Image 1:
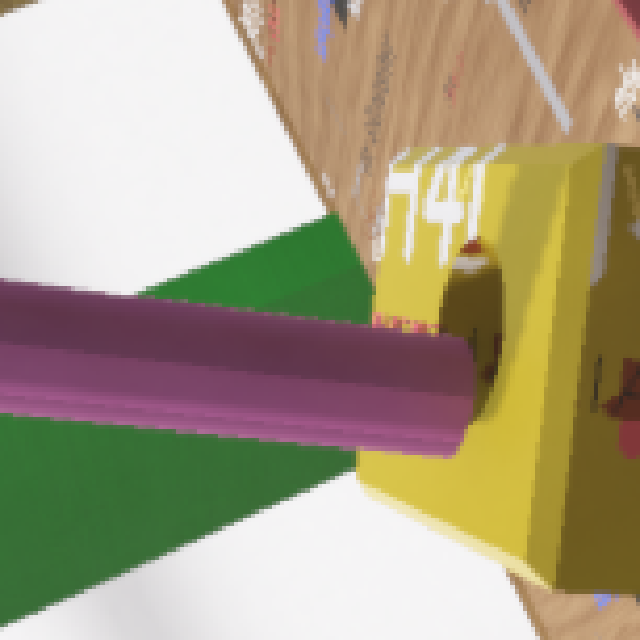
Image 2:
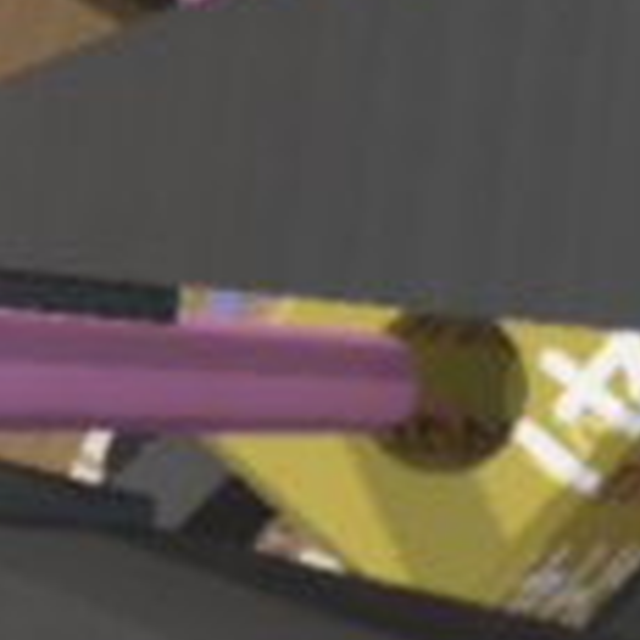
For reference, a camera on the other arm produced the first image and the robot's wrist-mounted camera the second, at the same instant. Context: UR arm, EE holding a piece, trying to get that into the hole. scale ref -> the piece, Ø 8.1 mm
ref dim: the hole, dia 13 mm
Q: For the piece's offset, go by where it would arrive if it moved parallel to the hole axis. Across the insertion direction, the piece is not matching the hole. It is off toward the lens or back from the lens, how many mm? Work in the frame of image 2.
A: Back from the lens, 5.3 mm.
